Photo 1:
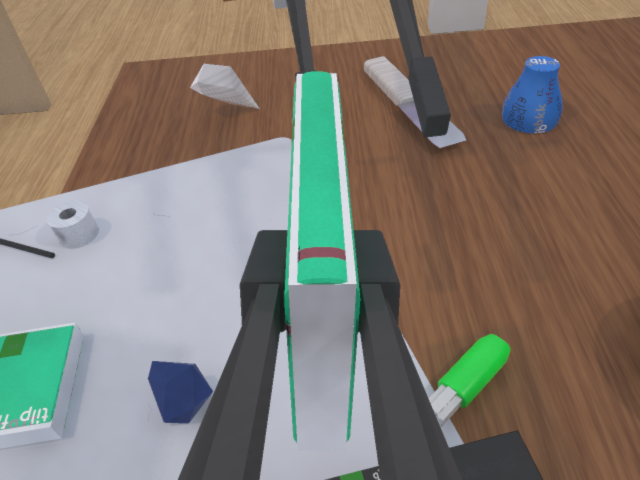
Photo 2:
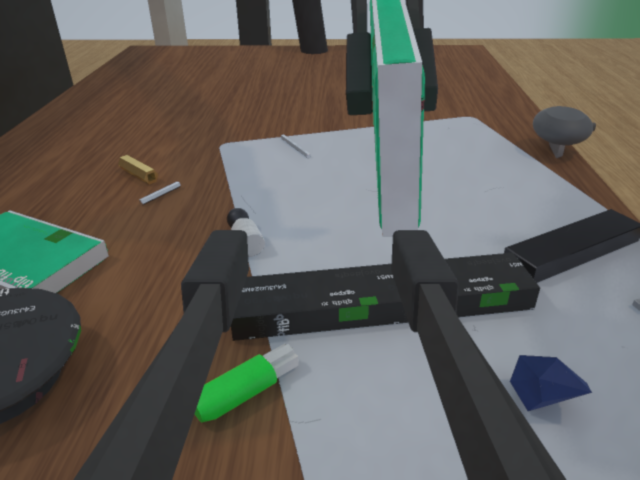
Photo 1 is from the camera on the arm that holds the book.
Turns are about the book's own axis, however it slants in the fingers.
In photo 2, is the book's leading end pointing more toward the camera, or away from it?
Toward
